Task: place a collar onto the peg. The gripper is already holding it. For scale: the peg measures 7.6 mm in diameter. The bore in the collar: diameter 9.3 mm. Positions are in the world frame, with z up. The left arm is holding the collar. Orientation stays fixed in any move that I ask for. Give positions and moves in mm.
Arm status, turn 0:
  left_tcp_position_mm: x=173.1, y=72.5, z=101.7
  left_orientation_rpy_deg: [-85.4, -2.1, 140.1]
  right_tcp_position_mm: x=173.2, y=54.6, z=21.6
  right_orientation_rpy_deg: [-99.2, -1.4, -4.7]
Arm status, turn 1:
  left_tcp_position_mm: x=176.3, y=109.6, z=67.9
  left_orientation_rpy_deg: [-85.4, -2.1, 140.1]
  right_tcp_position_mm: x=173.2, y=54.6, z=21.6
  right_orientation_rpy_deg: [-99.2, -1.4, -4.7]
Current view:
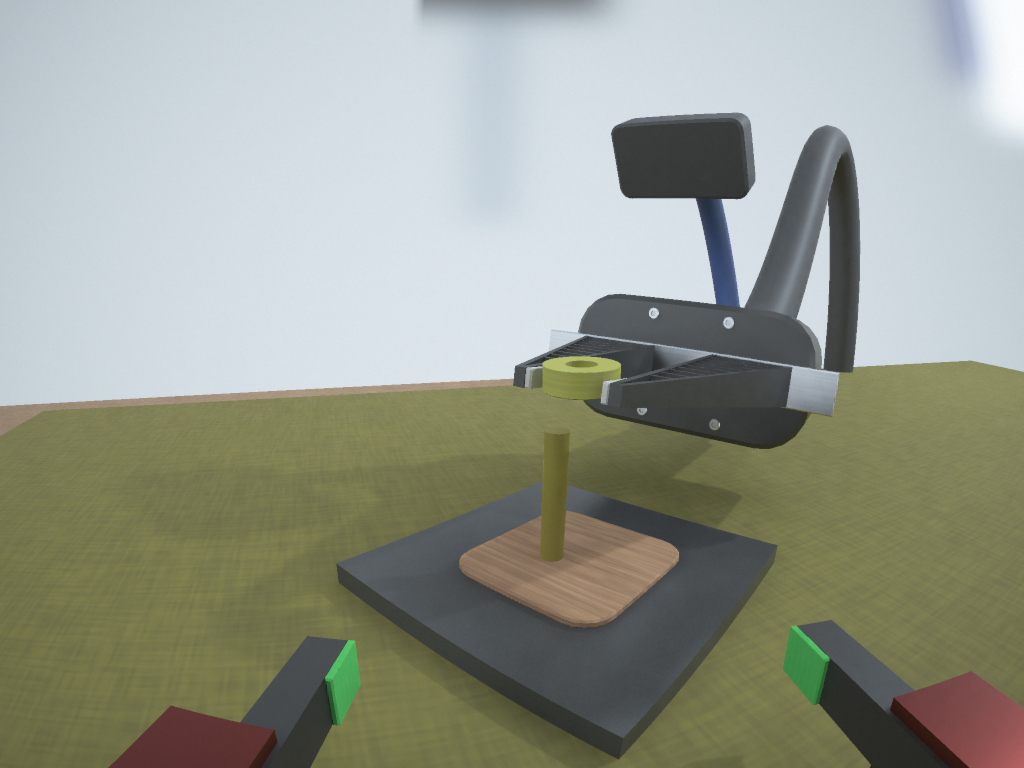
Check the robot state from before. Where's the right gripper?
x=173.2, y=54.6, z=21.6

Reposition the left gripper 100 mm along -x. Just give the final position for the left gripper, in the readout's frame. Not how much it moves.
x=76.3, y=109.6, z=67.9

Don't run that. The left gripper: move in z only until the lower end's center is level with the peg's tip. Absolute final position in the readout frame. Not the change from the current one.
x=176.3, y=109.6, z=54.4
